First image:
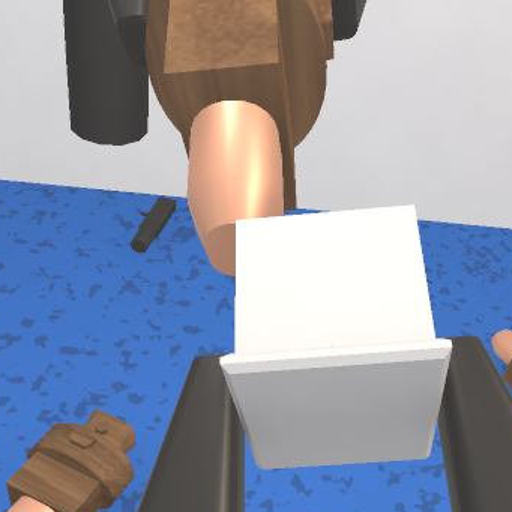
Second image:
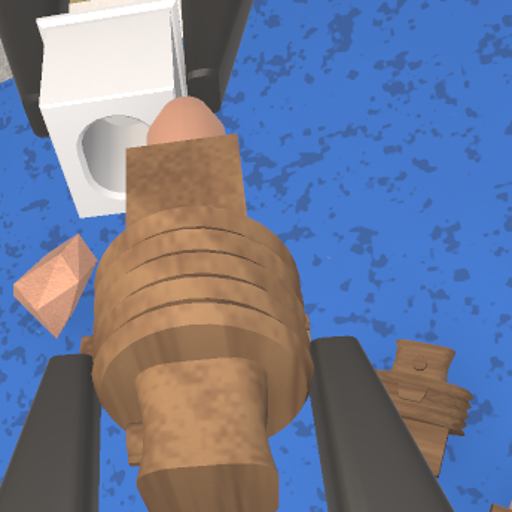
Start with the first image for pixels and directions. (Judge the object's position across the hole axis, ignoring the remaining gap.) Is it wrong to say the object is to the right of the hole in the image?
Yes
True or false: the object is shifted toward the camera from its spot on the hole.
True
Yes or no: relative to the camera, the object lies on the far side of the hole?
No
